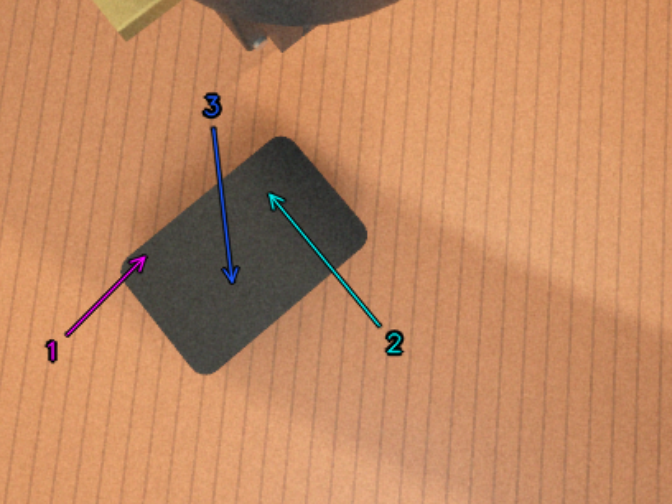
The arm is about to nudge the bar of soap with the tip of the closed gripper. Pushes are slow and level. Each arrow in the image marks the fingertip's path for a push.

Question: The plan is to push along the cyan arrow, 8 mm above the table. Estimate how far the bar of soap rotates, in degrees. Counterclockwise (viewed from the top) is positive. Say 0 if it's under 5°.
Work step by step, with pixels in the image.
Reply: The push goes from [379, 325] to [270, 194].
In the image, it goes mostly up.
The center of mass is at [247, 251].
The push's line passes right of the center of mass.
Pushing up, right of the center of mass, turns it counterclockwise.
Answer: 42
